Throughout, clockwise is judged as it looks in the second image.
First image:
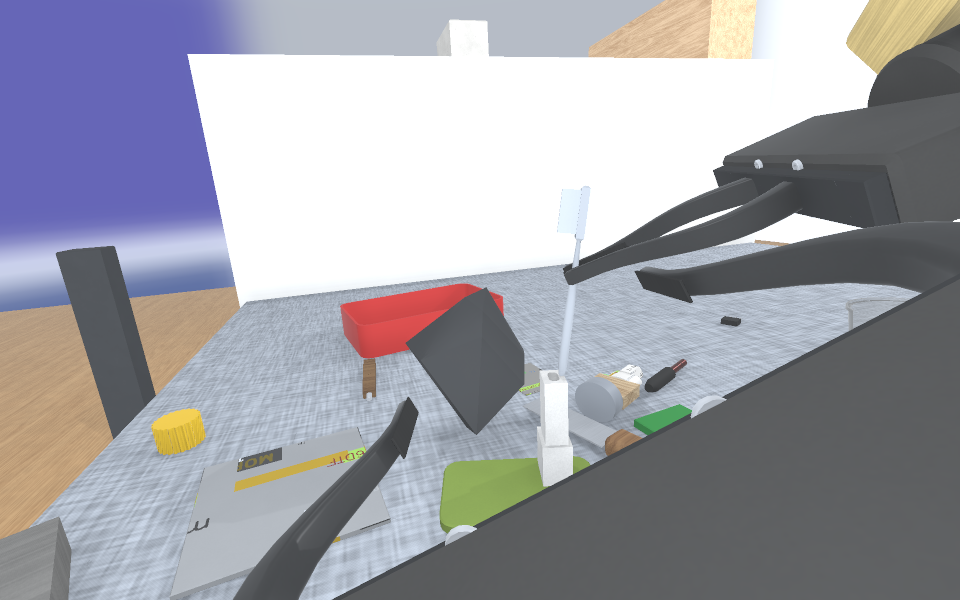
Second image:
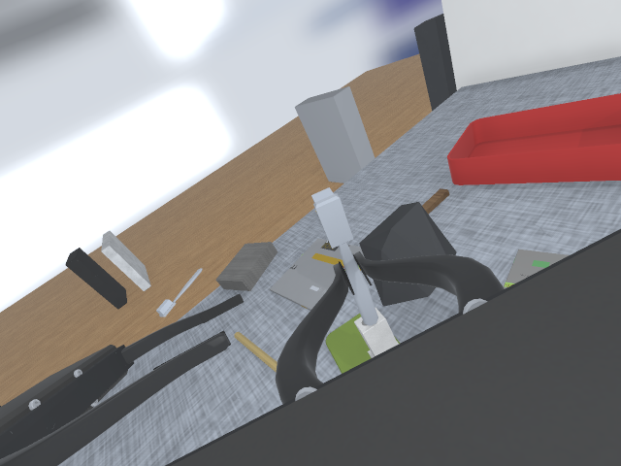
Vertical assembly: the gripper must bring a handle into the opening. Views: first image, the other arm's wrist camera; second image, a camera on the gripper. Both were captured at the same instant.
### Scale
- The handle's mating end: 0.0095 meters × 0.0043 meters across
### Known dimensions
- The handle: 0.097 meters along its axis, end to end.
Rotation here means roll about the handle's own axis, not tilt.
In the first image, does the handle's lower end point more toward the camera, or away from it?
Away

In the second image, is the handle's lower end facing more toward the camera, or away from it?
Away
